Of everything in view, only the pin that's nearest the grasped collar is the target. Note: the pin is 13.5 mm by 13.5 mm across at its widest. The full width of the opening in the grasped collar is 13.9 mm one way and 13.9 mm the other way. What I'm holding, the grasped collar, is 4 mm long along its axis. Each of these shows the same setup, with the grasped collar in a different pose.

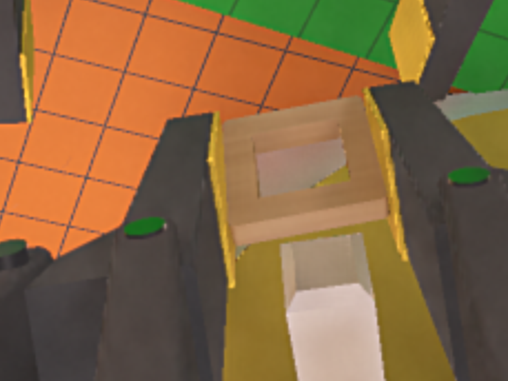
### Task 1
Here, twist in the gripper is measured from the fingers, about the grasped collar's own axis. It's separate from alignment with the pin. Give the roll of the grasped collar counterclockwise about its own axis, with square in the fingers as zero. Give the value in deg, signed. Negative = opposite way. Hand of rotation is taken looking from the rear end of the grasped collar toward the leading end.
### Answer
0
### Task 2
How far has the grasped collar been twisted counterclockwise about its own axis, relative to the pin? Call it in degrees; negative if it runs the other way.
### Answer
1
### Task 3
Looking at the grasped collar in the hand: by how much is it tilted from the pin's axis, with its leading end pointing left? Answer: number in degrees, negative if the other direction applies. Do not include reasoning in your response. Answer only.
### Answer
-2
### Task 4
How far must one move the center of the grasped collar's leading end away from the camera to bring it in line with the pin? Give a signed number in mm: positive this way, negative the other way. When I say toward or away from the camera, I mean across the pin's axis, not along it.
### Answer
-4.7
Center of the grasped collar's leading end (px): (303, 176)
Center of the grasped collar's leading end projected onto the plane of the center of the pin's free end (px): (313, 240)

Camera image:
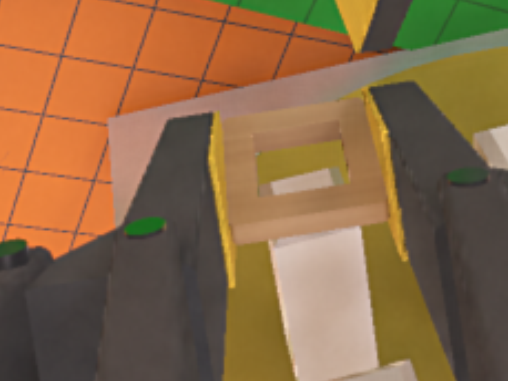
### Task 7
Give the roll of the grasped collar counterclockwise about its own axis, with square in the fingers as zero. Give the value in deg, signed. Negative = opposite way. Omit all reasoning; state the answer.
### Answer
0
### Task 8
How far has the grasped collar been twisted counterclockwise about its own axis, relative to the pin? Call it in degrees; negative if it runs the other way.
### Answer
-6
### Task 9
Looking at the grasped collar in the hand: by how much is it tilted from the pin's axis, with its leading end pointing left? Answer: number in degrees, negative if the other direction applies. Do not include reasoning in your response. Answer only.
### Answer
0
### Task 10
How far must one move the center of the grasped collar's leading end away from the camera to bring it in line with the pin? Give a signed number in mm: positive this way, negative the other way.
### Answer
0.0
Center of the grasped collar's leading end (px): (303, 177)
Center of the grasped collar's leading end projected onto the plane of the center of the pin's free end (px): (306, 196)

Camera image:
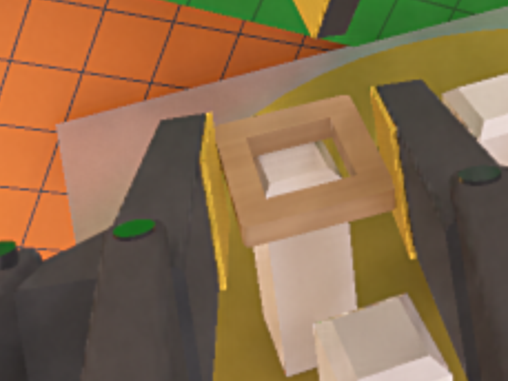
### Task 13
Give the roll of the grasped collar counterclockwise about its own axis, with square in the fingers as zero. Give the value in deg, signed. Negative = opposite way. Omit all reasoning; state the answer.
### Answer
9
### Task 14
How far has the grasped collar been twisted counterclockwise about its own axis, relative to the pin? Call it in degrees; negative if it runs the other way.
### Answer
-4
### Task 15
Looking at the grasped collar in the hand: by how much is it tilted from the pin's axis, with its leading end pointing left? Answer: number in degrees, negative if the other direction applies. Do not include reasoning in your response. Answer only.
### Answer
0
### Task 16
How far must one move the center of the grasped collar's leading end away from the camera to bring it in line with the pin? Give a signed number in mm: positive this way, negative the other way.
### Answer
6.0
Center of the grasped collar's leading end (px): (302, 176)
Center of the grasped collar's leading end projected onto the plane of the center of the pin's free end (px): (302, 180)

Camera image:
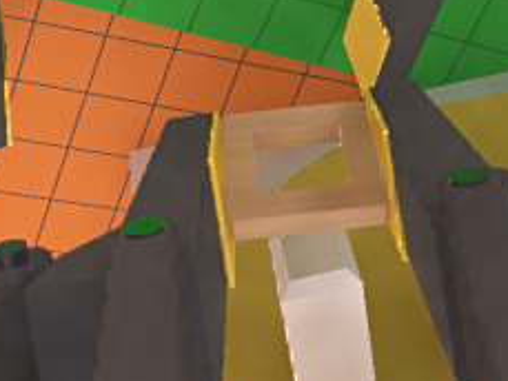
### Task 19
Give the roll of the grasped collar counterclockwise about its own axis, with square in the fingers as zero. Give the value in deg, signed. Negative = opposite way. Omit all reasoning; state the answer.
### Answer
0
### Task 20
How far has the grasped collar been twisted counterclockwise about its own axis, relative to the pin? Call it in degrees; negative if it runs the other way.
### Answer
-5
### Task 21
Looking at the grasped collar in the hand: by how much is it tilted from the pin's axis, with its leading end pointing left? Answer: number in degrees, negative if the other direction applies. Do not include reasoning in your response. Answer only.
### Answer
4
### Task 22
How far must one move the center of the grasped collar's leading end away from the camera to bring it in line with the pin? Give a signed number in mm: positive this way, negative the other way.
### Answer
5.3
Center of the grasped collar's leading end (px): (302, 177)
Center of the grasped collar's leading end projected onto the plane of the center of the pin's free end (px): (318, 277)

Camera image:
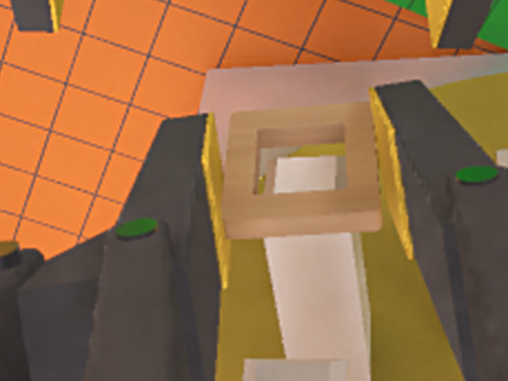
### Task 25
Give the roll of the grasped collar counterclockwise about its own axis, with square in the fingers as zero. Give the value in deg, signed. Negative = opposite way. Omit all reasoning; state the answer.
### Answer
-7
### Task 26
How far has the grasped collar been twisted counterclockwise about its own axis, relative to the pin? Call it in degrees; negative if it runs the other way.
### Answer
2
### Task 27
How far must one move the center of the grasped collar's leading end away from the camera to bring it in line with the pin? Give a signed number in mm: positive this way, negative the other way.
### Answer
1.6
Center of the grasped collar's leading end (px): (303, 177)
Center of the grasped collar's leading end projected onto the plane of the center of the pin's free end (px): (304, 186)

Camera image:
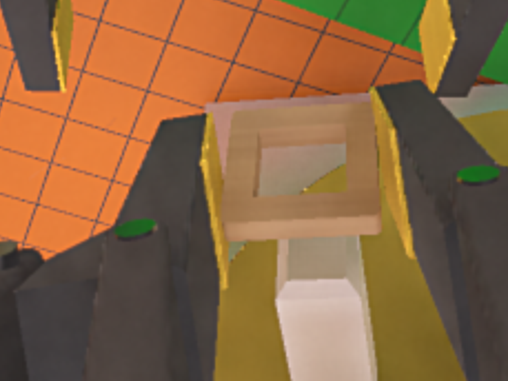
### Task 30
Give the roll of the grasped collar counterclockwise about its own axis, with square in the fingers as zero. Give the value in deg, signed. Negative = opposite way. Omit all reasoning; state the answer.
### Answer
-8
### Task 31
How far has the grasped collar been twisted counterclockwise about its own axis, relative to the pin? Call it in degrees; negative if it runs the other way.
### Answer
0
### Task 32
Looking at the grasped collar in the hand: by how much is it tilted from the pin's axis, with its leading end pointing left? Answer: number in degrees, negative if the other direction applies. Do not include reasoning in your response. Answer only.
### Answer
0
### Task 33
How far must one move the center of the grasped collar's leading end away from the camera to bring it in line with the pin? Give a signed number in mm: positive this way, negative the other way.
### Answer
0.2
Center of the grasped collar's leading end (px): (303, 178)
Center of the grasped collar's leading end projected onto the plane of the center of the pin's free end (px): (316, 255)
